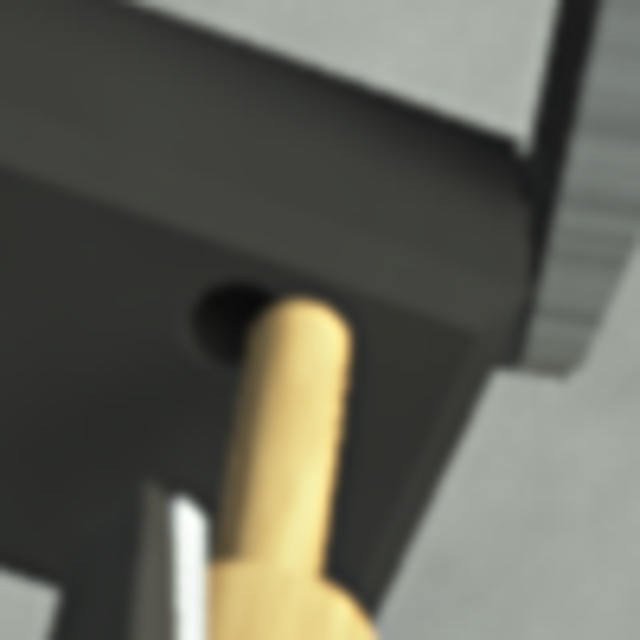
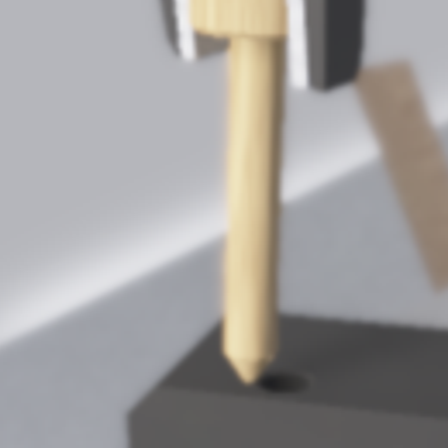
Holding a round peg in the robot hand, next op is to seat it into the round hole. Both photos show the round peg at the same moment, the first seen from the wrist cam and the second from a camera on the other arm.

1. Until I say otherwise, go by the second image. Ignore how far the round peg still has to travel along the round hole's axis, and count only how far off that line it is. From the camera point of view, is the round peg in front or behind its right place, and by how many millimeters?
In front, 1.6 mm
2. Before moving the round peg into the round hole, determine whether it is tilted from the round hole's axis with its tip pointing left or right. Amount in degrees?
3° left
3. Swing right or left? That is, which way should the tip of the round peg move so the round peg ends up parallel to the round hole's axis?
Right
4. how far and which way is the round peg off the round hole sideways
3.6 mm left
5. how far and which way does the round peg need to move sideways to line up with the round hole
3.6 mm right
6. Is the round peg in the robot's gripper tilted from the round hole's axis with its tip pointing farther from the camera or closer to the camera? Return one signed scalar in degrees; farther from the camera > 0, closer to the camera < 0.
-1
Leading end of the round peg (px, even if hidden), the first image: (302, 316)
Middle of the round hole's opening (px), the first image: (237, 328)
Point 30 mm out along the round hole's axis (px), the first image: (217, 620)
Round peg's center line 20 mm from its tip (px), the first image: (274, 509)
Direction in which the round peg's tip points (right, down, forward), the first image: [0.08, -0.47, 0.88]
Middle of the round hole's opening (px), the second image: (285, 381)
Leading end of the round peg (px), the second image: (250, 378)
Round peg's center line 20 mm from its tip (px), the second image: (255, 186)
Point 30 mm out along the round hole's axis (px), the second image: (279, 88)
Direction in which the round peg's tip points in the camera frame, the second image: [-0.06, 0.91, 0.40]
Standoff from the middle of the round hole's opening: 1.1 mm
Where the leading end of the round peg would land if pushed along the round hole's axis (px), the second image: (250, 388)
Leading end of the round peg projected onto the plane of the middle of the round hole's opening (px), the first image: (303, 307)
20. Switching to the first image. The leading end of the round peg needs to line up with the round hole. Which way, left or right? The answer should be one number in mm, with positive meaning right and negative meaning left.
-3.7
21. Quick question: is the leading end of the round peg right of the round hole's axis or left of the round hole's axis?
Right
